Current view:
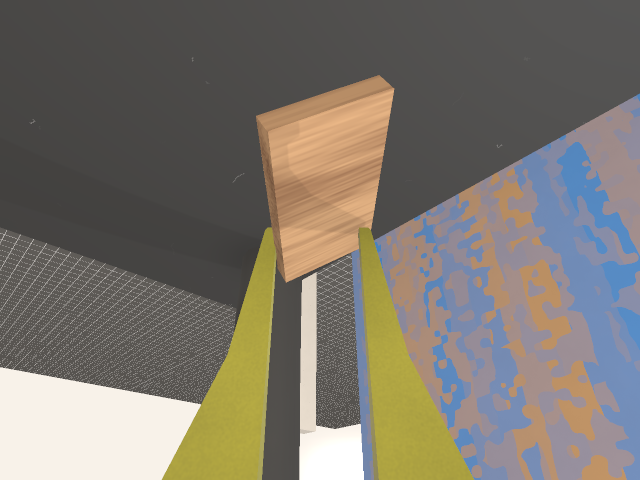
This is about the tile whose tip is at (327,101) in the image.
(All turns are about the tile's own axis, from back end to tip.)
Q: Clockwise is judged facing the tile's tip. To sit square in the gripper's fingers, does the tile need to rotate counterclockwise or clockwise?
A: Clockwise
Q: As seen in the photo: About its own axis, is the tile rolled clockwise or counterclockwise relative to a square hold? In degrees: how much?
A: Counterclockwise, 29 degrees
